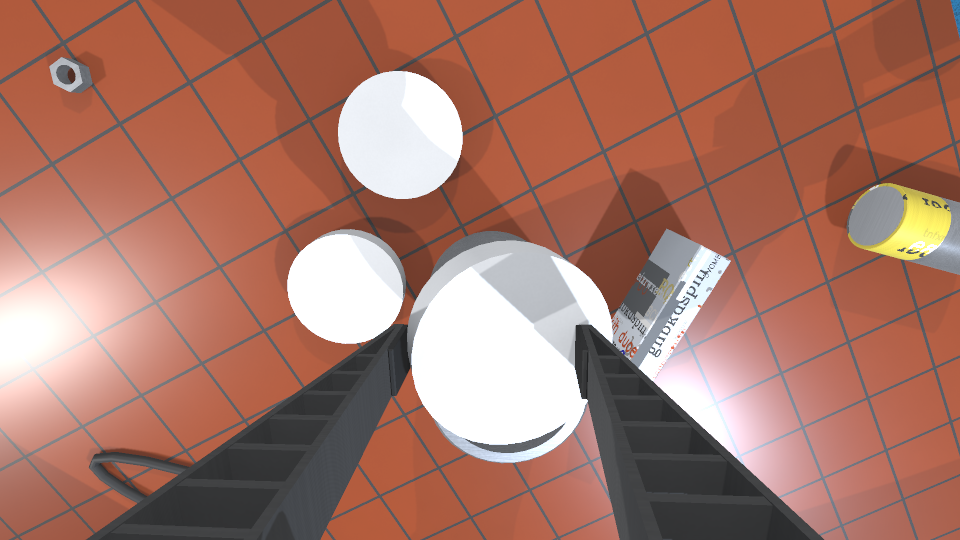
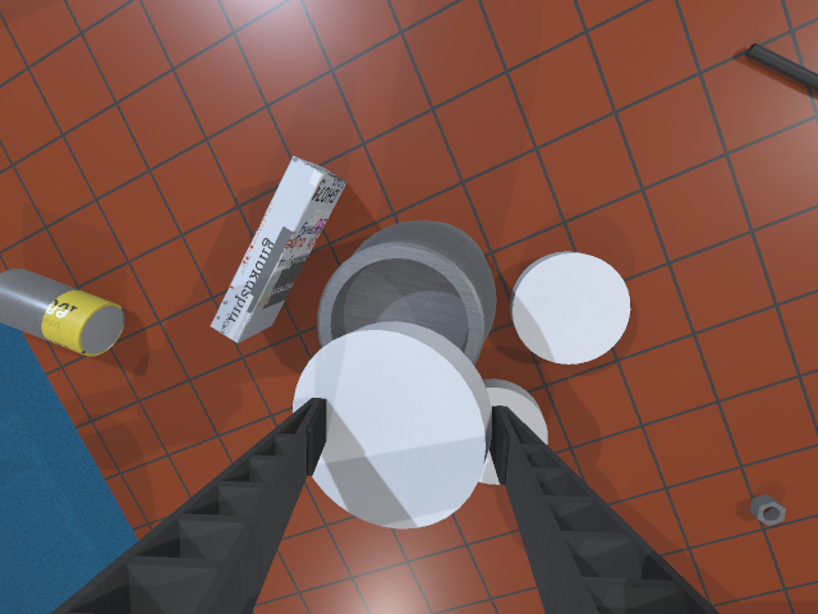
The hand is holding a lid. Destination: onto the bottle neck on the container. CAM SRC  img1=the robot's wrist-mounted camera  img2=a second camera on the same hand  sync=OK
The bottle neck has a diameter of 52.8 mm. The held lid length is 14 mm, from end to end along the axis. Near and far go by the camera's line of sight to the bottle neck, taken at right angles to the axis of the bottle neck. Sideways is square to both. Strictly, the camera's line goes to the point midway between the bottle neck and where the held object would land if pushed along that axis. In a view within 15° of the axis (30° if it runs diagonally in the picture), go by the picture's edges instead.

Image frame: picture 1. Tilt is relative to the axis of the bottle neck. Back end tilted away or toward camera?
away

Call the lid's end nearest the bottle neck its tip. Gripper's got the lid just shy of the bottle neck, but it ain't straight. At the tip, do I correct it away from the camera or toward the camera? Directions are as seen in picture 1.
Away

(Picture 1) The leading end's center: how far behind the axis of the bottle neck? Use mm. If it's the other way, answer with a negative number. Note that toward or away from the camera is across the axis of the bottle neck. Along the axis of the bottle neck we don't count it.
-24.6

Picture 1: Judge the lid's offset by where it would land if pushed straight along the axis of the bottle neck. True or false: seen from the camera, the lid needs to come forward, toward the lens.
False

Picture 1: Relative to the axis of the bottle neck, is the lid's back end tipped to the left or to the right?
right
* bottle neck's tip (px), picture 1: [509, 395]
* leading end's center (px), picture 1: [502, 333]
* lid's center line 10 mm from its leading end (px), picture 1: [512, 348]
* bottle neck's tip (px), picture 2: [398, 328]
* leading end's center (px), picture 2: [398, 413]
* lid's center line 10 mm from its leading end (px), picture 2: [386, 426]
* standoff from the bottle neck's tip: 7.5 mm
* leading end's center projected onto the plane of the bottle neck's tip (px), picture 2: [402, 403]
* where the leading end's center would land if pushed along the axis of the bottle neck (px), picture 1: [501, 324]
